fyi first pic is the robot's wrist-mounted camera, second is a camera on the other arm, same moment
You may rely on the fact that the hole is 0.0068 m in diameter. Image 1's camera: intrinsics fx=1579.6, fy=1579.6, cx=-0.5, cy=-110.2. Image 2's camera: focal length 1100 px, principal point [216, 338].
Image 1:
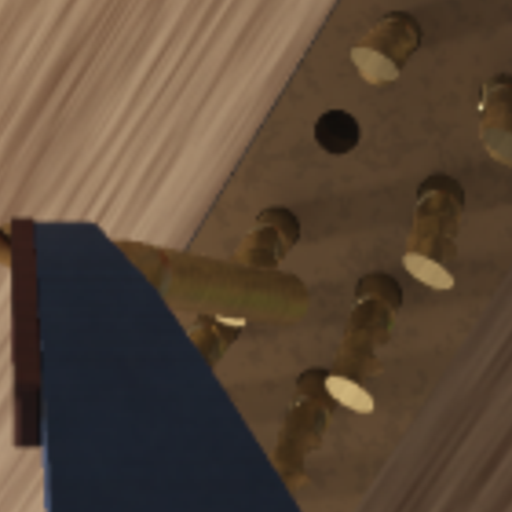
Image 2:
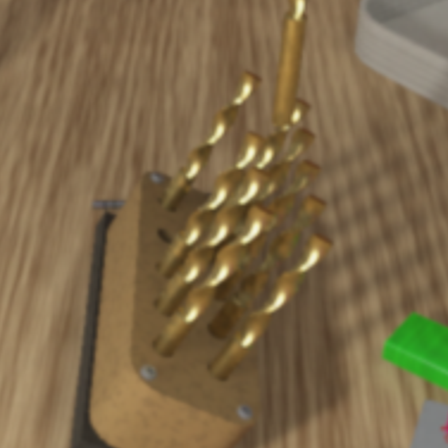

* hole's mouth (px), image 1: [337, 132]
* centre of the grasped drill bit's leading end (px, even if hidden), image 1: [287, 299]
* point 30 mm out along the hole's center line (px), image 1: [316, 160]
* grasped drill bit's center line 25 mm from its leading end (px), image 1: [175, 279]
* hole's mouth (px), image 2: [166, 236]
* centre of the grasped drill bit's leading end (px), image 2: [282, 123]
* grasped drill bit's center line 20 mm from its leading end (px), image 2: [290, 55]
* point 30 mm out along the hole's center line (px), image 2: [215, 163]
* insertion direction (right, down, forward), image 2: [-0.51, 0.66, 0.56]
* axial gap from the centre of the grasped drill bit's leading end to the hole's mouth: 56 mm
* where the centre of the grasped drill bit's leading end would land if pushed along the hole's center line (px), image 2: [182, 265]
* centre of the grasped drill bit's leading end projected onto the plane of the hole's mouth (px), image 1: [332, 215]

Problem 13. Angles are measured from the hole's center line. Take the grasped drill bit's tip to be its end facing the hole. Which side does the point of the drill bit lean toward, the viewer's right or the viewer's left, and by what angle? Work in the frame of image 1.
The viewer's right, 21°

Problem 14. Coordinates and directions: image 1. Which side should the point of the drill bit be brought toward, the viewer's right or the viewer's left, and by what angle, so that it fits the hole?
The viewer's left, 21°

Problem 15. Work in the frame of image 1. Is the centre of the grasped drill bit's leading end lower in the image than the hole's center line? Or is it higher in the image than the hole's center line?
lower

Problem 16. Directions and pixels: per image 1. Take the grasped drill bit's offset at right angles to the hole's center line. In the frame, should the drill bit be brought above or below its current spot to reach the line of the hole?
Above

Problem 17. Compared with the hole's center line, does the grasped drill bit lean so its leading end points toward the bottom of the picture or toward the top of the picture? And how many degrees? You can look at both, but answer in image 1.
15° down

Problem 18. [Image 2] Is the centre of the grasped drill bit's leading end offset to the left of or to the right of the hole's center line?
right

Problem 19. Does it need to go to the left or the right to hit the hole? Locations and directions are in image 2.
left
